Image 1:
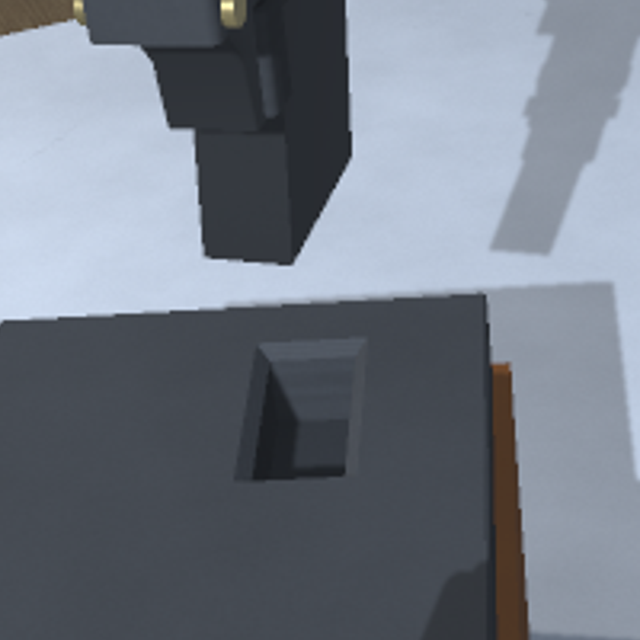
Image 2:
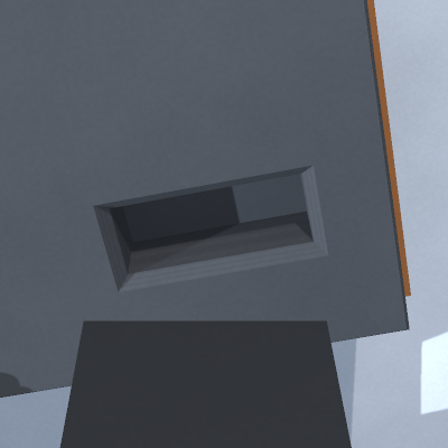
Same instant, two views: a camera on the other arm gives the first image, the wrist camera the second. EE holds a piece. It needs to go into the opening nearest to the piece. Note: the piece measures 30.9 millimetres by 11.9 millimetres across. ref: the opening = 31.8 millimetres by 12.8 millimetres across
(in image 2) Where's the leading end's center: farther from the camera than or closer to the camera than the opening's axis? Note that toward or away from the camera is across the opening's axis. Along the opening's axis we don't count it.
Farther
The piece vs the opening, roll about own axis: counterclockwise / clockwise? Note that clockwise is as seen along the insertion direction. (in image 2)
Clockwise
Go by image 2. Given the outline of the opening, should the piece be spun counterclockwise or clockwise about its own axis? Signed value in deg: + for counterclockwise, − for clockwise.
12
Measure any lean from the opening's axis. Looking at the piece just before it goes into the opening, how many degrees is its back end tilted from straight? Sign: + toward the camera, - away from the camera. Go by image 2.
-3°
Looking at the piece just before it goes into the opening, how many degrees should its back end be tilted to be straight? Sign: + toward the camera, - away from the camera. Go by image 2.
+3°
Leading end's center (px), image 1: (280, 206)
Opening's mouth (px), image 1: (303, 406)
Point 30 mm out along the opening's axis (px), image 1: (280, 220)
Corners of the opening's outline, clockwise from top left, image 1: (268, 349), (353, 345), (342, 468), (249, 473)
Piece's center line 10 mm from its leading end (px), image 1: (276, 139)
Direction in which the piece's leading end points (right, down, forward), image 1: [0.04, 0.88, 0.48]
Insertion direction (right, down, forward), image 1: [0.09, 0.88, 0.47]
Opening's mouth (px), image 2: (212, 231)
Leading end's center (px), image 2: (205, 356)
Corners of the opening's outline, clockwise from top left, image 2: (108, 214), (302, 178), (314, 247), (127, 280)
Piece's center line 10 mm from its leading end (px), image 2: (205, 410)
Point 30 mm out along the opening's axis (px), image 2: (214, 339)
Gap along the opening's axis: 32.8 mm
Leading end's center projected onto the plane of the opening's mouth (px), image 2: (205, 234)
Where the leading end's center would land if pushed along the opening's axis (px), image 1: (306, 411)
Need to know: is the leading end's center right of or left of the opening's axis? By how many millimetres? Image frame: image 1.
Right, 0.3 mm
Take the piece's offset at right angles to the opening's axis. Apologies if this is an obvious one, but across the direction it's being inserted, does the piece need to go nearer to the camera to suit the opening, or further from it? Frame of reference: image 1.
further
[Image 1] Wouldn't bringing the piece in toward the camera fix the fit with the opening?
No
